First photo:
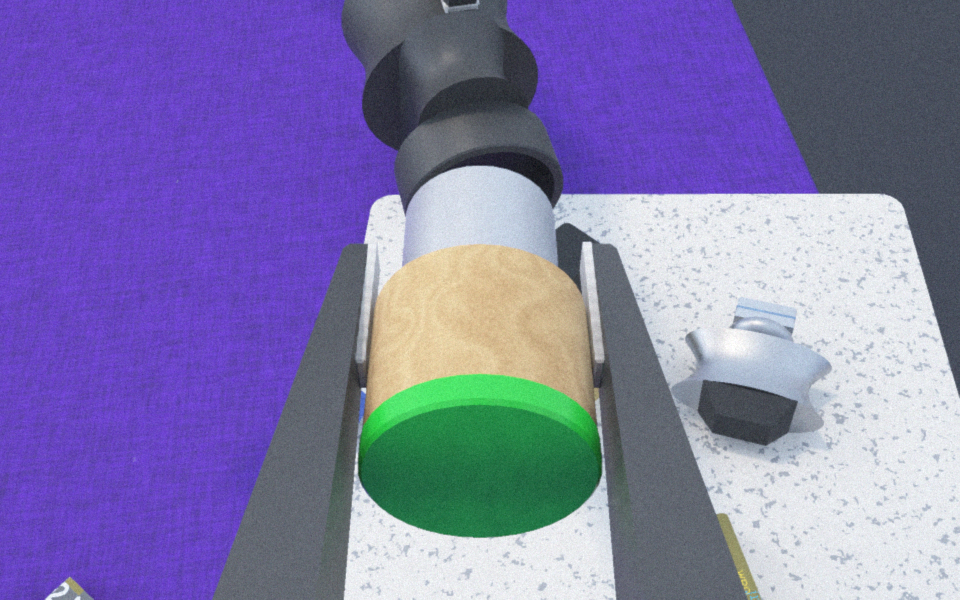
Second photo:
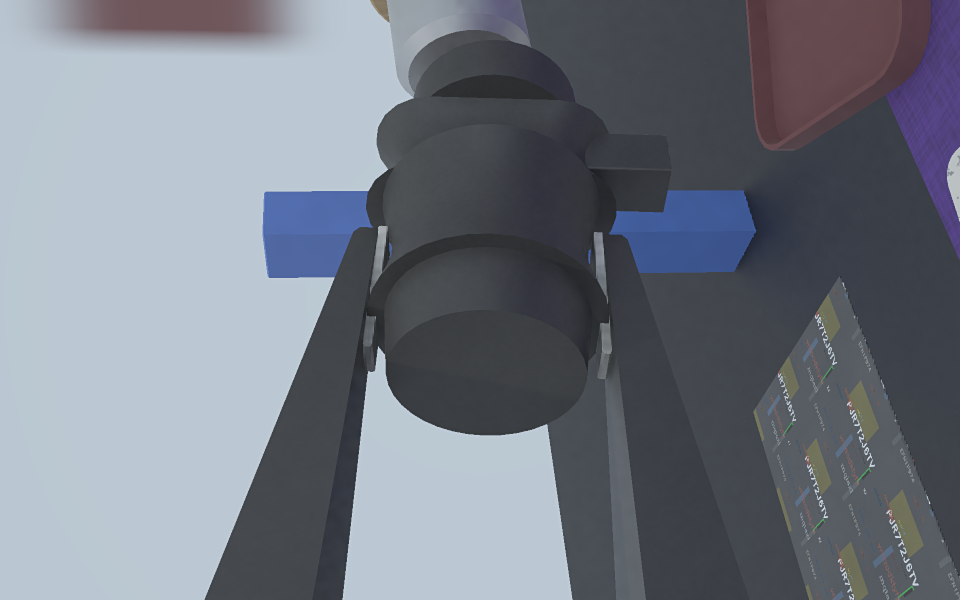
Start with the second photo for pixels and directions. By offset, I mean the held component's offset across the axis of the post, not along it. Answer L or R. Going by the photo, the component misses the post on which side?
R

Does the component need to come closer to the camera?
Yes.

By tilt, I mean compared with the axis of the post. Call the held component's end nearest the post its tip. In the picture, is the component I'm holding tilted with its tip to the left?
No

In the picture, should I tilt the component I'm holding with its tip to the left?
Yes

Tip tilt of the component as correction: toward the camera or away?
As correction, the tip should be tilted 16° toward the camera.

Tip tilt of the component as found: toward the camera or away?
As found, the tip is tilted 16° away from the camera.

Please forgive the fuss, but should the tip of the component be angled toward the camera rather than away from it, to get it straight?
Yes
